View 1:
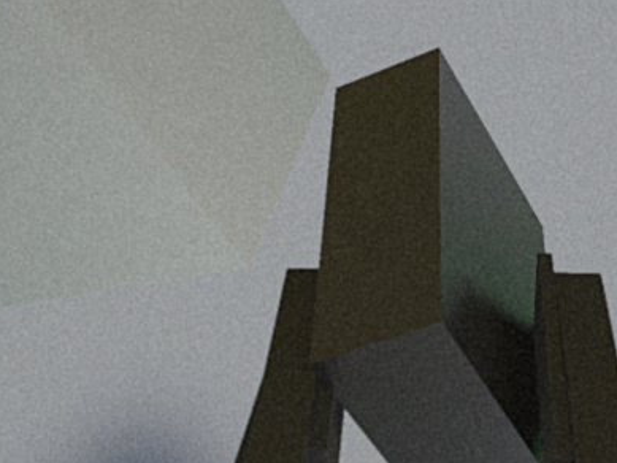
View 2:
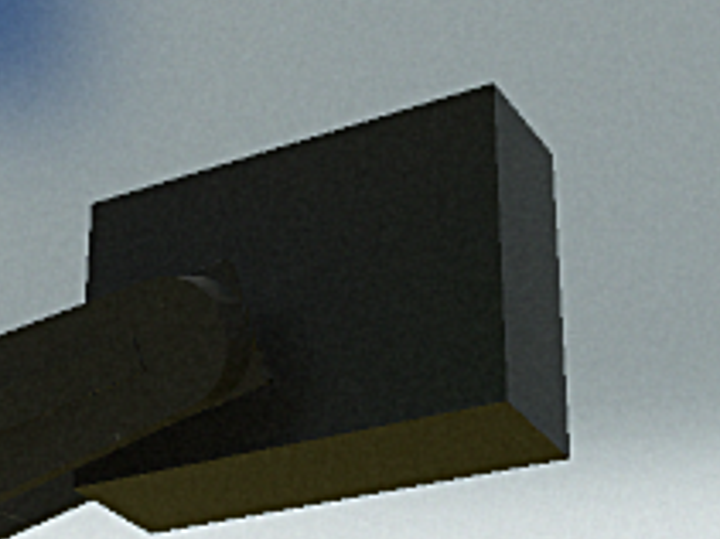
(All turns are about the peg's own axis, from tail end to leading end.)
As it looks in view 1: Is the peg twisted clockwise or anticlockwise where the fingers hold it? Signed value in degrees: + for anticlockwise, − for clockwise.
26
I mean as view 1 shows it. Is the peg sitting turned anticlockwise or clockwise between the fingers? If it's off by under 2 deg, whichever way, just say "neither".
anticlockwise
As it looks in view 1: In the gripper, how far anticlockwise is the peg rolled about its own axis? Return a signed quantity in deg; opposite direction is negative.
26
